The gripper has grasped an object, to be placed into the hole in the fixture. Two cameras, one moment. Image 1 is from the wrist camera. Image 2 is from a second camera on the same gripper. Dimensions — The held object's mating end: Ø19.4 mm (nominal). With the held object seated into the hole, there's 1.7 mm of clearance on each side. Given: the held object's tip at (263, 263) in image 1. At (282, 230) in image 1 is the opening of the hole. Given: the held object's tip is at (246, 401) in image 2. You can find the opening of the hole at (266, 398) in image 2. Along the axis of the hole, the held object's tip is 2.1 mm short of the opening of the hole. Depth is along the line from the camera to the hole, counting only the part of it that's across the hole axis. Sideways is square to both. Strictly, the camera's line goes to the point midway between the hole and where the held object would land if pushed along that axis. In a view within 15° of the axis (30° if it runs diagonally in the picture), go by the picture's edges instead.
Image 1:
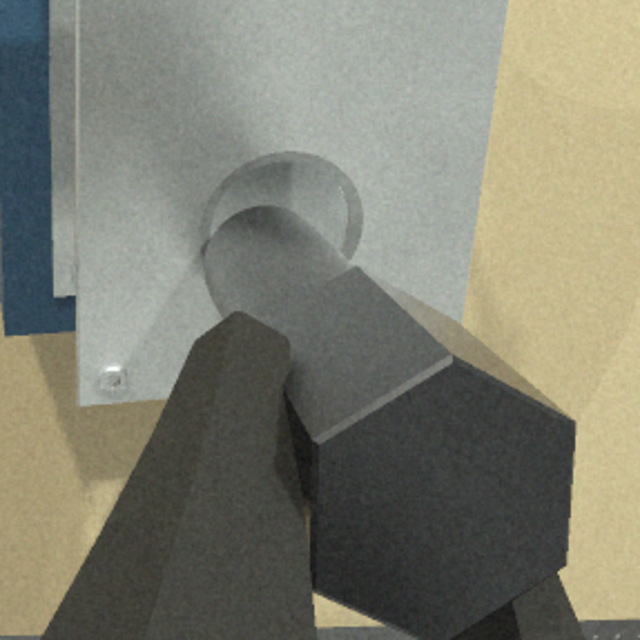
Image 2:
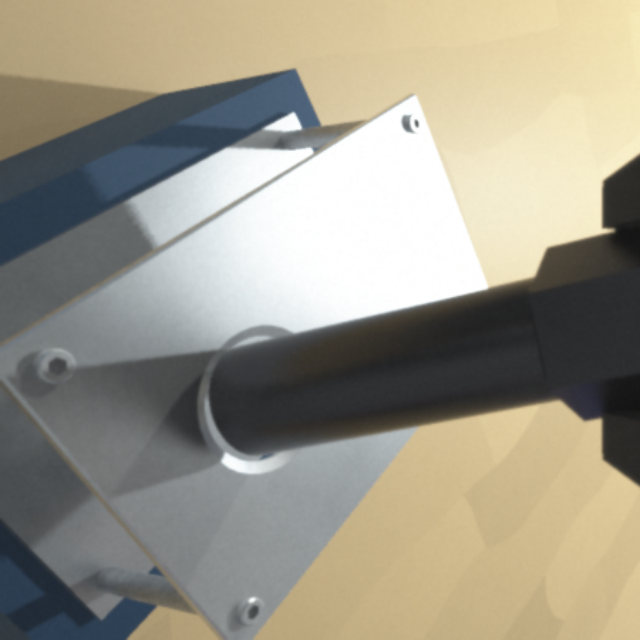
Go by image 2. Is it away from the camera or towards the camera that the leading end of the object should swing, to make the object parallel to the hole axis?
Away
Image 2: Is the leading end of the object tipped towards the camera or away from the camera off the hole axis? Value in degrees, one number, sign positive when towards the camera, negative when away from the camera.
+6
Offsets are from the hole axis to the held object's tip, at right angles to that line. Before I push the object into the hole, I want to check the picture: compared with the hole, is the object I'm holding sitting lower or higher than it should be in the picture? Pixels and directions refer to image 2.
lower
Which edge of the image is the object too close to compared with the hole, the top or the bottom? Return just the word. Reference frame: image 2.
bottom
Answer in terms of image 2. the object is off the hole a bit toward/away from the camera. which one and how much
toward, 5.8 mm
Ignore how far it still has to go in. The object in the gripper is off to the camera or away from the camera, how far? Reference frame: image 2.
To the camera, 5.8 mm.
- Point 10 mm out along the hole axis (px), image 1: (299, 257)
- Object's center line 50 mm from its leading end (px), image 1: (334, 357)
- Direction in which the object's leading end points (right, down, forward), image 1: [-0.25, -0.20, 0.95]
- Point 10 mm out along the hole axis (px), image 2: (307, 401)
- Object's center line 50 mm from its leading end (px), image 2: (508, 346)
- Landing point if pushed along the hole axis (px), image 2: (238, 401)
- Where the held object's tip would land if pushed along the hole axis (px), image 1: (260, 257)
